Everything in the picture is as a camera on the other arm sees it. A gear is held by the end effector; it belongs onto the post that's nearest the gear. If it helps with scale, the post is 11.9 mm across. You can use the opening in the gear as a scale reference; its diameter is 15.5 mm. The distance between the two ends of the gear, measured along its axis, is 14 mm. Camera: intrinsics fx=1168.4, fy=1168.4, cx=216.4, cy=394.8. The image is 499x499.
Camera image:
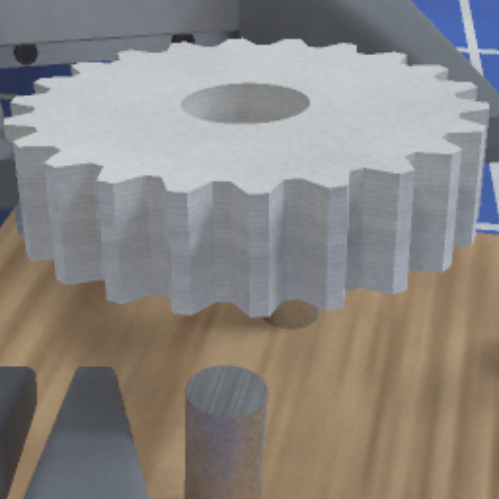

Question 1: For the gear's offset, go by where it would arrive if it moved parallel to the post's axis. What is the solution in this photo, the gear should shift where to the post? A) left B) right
A

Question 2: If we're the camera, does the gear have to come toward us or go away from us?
away from us

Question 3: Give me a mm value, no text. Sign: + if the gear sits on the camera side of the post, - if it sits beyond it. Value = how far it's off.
2.2

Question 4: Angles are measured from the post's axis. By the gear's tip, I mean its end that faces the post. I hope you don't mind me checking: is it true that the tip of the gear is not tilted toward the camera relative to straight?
No

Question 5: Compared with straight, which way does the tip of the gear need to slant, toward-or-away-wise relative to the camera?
Away from the camera

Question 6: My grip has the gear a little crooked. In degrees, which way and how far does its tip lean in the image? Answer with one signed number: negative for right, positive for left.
-3°

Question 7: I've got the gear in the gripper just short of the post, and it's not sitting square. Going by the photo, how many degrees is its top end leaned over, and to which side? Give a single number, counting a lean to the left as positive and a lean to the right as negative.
3°
